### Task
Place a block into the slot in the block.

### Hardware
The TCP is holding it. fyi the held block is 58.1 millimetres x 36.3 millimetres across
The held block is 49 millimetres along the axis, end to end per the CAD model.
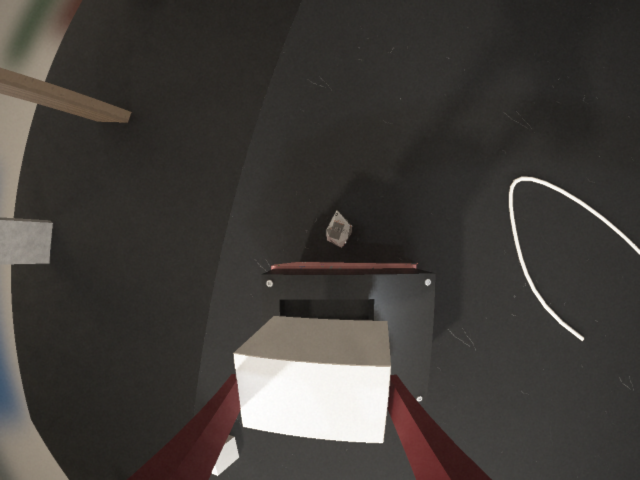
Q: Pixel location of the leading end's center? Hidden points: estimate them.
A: [329, 351]
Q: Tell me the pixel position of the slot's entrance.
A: [326, 328]
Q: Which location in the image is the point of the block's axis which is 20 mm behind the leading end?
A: [322, 369]
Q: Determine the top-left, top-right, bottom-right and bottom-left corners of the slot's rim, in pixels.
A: [279, 299], [374, 299], [372, 355], [280, 355]
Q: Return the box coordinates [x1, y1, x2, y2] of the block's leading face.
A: [274, 315, 387, 383]
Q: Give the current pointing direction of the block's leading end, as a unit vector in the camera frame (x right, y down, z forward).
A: [0.18, -0.06, 0.98]
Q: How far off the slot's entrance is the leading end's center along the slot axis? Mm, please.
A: 38.0 mm
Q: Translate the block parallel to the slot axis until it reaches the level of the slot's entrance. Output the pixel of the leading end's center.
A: [328, 331]
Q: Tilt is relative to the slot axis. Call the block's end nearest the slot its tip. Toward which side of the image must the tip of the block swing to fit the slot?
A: Left
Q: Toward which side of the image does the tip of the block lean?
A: Right
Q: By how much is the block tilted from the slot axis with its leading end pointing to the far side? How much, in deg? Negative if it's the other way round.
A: -4.4
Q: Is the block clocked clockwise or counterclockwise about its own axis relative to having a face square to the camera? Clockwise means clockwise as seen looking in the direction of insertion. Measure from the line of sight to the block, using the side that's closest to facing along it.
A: counterclockwise
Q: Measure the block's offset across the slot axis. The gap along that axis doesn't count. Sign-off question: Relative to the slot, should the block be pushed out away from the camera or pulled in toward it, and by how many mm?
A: In toward the camera, 1.8 mm
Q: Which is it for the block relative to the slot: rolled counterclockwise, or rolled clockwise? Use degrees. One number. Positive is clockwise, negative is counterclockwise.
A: 0.0
